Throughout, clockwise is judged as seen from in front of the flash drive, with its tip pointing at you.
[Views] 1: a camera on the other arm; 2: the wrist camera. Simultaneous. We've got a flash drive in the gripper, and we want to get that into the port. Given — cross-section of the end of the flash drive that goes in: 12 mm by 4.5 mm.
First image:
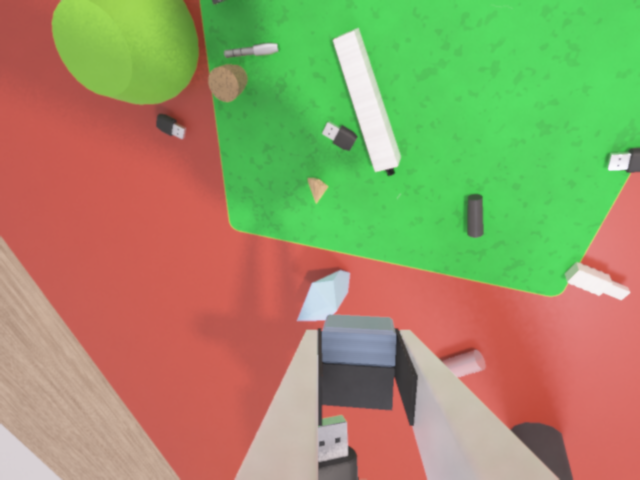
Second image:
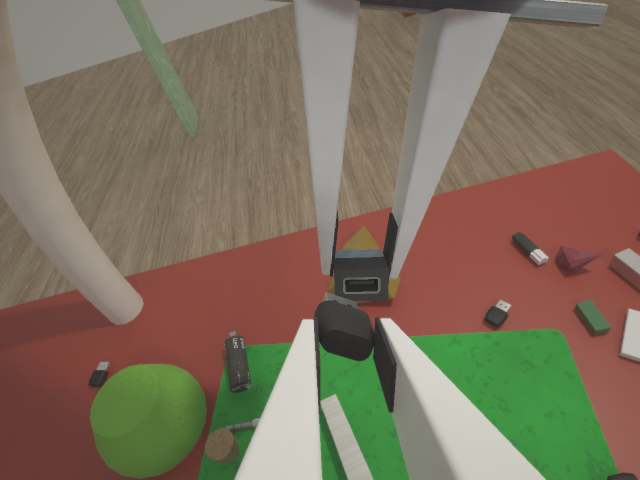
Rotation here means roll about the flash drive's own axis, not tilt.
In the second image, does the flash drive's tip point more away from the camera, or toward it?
away

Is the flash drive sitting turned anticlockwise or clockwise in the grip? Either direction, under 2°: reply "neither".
anticlockwise
